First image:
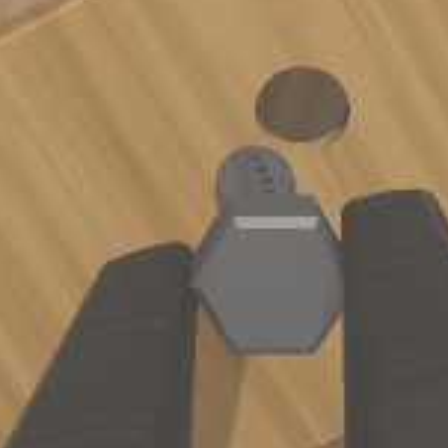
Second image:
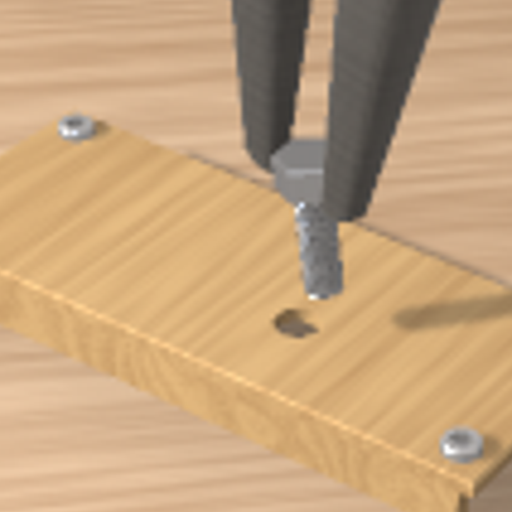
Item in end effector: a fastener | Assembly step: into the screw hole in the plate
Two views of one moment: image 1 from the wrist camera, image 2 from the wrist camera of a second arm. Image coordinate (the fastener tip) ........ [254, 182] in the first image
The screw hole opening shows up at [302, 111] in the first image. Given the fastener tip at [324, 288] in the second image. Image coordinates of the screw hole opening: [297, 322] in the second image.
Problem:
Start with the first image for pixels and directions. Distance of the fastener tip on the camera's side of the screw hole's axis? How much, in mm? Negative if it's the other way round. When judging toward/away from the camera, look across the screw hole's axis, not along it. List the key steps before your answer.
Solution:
The first image: tip at [254, 182], screw hole at [302, 111]
The second image: tip at [324, 288], screw hole at [297, 322]
Let g be the gap along the axis, d the offset away from the first image's camera, and s the offset to the right in the first image
s ≈ -3.9 mm
In the first image it looks 4.8 mm out along the axis: 0.36 g + 0.93 d + 0.03 s = 4.8
In the second image it looks 5.1 mm out along the axis: 0.81 g + 0.29 d + 0.52 s = 5.1
Solving: g = 8.0 mm, d = 2.2 mm
So: -2.2

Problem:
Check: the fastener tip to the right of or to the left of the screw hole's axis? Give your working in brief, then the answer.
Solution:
Tip at [254, 182], screw hole at [302, 111]
Gap along the axis ≈ 8.0 mm
Pushed straight in, it lands at [253, 140]
Its miss has a component of 50.8 px to the left
Scale that way ≈ 13.16 px/mm
Offset = 50.8 / 13.16 = 3.9 mm
So: left

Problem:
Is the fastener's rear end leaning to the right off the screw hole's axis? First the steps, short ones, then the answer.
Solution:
Tip at [254, 182]
20 mm back along its center line: [271, 272]
If it were straight, that would be at [258, 301]
The difference has a component of 15.1 px to the right
At about 15.33 px/mm, that's 15.1 / 15.33 = 1.0 mm
Its rear end leans asin(1.0 / 20) = 3° that way, so its tip points to the left
So: yes

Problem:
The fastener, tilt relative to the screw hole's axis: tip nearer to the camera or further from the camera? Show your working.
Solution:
If it were straight, the fastener would be seen about 23° from end-on
It's seen about 17° from end-on
Its rear end leans 23 - 17 = 6° nearer to the camera, so its tip points further from the camera
So: further
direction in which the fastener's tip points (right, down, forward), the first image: [-0.04, -0.33, 0.94]
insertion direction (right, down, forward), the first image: [0.01, -0.43, 0.90]
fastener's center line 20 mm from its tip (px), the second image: [310, 172]
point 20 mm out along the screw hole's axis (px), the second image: [299, 210]
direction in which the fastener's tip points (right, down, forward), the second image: [0.05, 0.78, 0.62]
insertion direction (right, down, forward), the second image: [-0.06, 0.79, 0.61]
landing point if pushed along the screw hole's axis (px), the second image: [323, 332]
